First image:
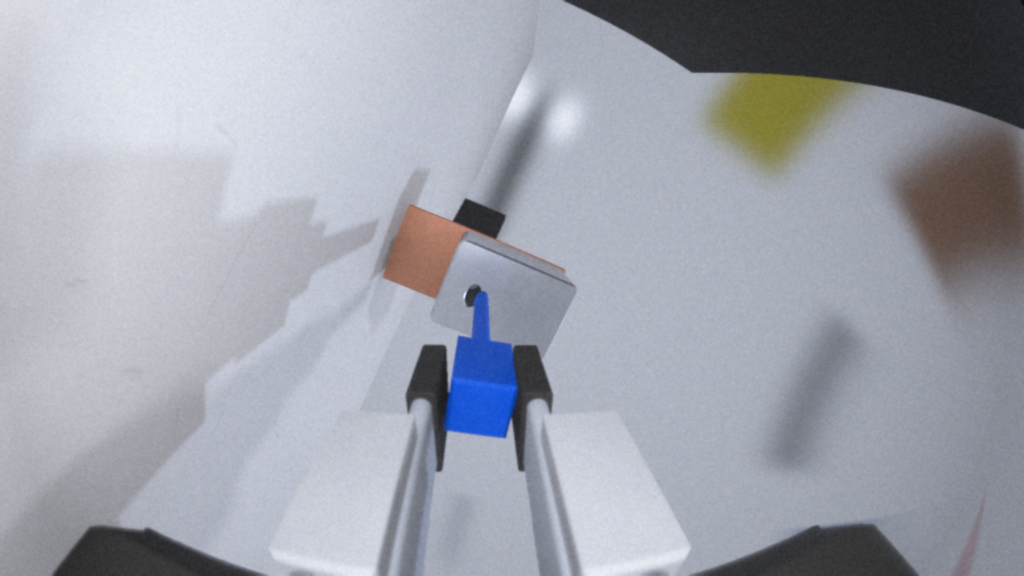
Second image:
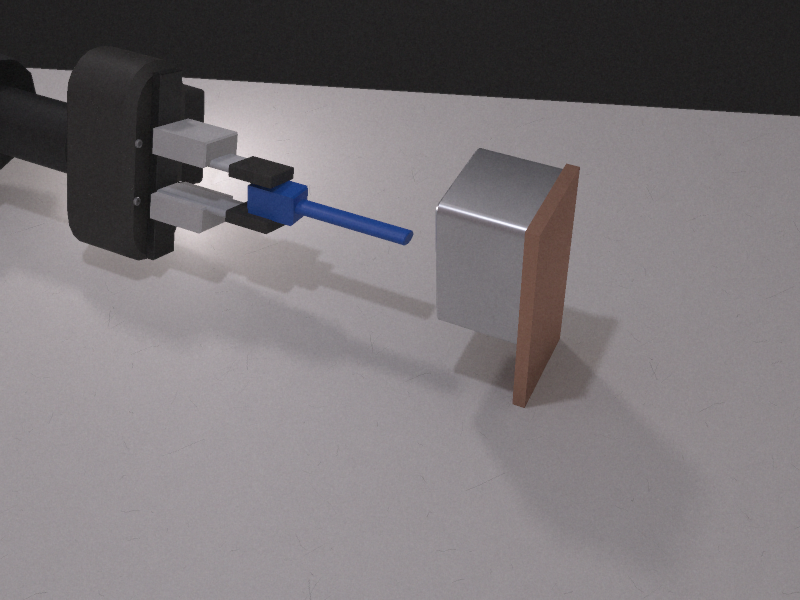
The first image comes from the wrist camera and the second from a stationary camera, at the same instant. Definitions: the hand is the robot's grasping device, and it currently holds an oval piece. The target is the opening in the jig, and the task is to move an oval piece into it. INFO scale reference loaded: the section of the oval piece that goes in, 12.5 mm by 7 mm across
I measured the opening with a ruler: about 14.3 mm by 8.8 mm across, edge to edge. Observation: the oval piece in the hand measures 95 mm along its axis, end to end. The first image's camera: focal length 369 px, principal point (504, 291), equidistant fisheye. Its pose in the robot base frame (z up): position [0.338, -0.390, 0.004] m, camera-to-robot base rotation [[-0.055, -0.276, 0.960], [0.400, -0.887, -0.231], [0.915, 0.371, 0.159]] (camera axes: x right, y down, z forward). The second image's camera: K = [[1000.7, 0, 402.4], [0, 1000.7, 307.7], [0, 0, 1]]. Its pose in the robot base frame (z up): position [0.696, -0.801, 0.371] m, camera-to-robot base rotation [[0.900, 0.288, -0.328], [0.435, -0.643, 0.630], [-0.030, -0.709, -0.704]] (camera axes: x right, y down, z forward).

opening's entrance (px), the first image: (472, 296)
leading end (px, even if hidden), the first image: (481, 302)
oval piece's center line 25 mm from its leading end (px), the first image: (480, 319)
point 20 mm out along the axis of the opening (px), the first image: (471, 307)
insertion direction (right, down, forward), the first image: [-0.06, -0.28, 0.96]
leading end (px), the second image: (408, 238)
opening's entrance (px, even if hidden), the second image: (454, 265)
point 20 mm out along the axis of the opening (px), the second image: (419, 255)
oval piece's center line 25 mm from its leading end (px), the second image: (366, 225)
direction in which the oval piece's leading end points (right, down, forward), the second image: [0.90, 0.29, -0.33]
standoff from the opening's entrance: 29.7 mm
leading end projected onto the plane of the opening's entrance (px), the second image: (460, 253)
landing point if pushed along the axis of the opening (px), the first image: (481, 286)
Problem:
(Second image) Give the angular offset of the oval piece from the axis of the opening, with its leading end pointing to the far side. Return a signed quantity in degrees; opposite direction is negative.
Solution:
0
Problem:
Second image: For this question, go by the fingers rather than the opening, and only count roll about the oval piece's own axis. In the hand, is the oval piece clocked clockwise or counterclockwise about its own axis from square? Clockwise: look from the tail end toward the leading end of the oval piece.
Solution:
clockwise
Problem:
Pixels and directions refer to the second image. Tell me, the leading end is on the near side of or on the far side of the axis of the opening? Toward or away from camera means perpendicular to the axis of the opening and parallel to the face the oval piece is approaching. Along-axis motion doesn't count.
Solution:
far side
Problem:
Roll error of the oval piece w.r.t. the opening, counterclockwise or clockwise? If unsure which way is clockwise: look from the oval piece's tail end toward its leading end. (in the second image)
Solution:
counterclockwise
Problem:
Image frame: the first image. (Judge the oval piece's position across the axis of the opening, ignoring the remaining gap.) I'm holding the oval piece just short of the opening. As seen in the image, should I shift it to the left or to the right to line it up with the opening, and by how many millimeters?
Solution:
To the left, 4.7 mm
